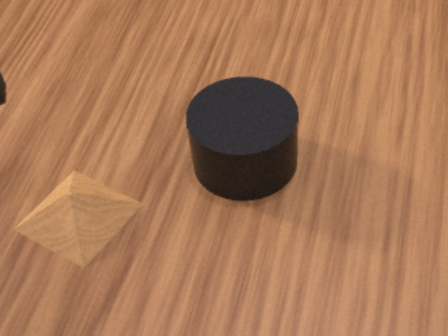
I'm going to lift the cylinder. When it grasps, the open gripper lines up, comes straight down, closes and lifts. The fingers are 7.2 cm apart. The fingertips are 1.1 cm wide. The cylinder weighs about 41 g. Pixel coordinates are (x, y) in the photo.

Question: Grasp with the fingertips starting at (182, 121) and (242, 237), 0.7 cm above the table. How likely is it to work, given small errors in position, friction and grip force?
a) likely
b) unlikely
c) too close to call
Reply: c
